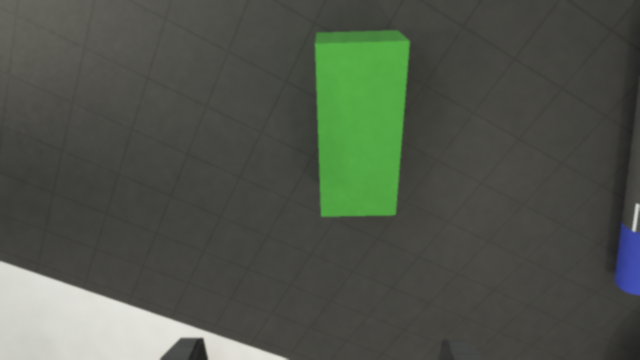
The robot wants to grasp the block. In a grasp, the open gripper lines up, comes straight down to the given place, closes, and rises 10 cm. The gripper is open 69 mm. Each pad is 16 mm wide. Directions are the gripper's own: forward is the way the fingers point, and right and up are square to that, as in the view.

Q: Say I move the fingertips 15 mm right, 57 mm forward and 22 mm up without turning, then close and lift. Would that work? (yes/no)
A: no
